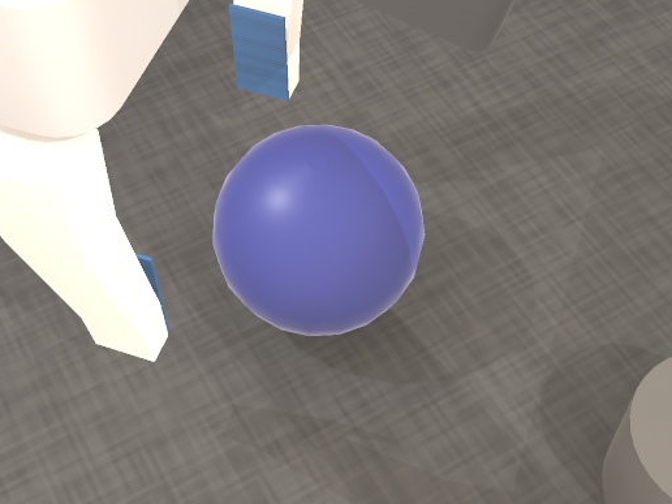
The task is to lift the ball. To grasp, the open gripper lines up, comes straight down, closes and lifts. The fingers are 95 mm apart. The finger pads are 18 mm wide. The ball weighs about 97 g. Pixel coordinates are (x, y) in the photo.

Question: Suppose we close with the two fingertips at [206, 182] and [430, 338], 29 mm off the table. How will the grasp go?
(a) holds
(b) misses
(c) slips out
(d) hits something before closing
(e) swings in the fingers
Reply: a
